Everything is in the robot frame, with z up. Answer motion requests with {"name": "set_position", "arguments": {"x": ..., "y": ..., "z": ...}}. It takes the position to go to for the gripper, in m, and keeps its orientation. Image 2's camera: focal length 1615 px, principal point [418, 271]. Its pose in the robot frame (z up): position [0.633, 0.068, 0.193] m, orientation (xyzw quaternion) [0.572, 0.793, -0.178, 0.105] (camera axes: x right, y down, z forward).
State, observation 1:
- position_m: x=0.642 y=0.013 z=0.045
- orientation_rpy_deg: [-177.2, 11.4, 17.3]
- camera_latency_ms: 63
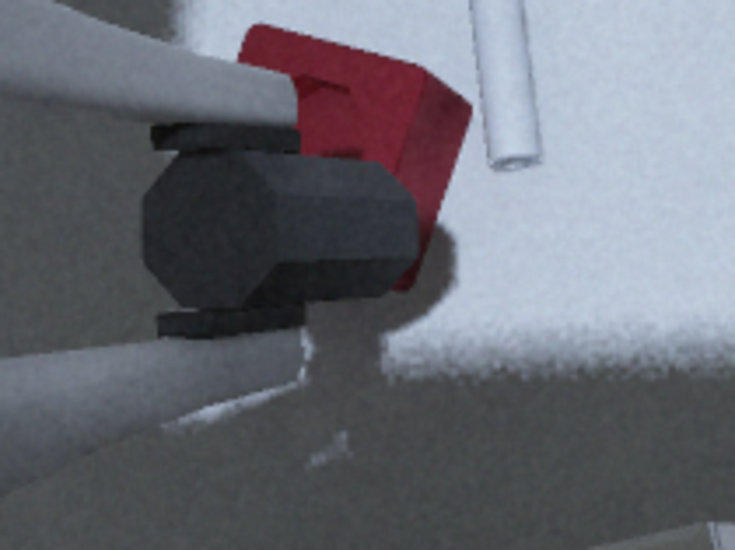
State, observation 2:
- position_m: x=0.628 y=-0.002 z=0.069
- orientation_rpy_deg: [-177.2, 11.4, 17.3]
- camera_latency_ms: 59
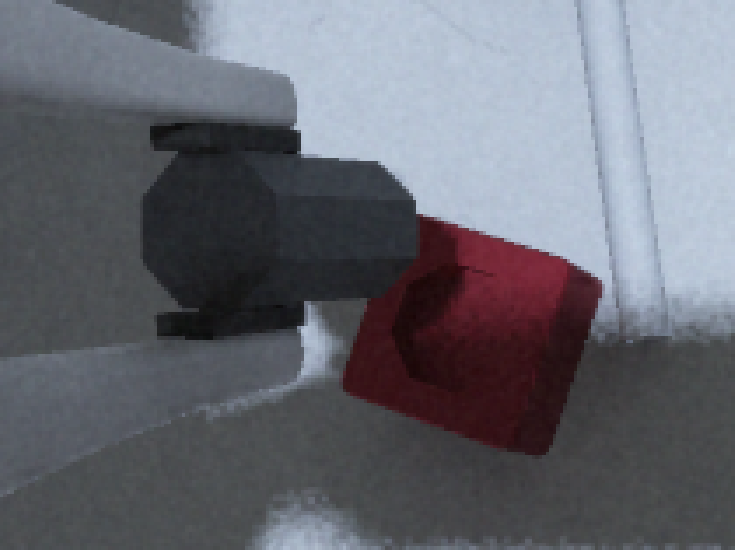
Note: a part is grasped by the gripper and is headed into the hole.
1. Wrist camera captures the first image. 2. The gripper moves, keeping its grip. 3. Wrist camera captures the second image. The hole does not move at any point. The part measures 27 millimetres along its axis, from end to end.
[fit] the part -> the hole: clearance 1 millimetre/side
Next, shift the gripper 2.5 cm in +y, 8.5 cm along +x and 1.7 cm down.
{"name": "set_position", "arguments": {"x": 0.713, "y": 0.023, "z": 0.052}}
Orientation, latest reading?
[-177.2, 11.4, 17.3]
